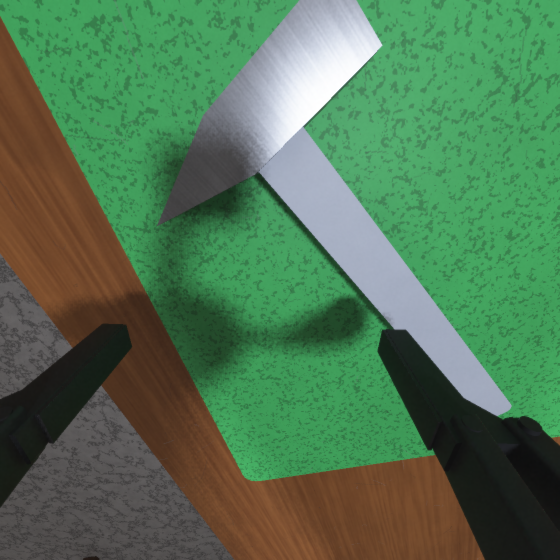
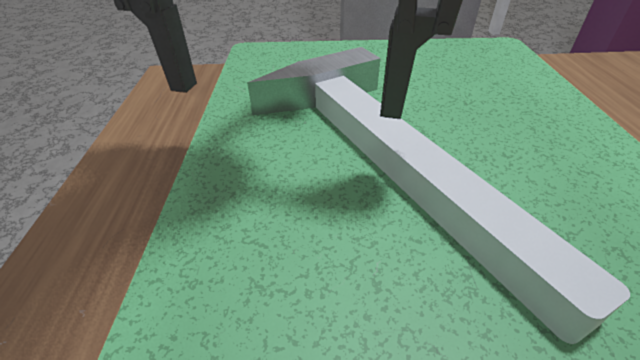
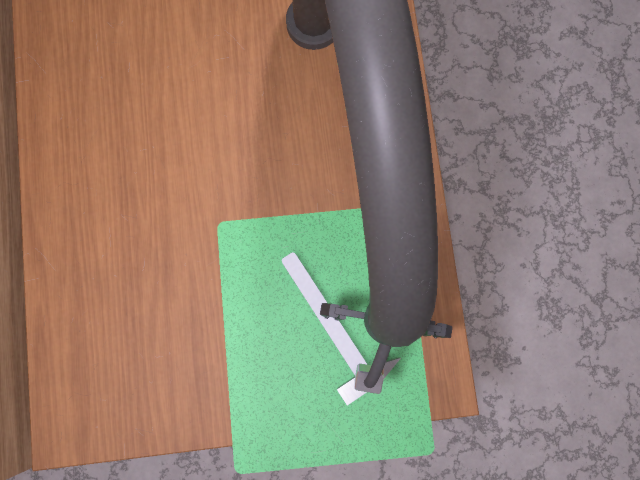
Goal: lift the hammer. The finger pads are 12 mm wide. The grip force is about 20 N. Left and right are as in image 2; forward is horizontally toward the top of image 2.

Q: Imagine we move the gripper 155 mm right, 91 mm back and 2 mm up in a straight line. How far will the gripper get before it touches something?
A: All the way
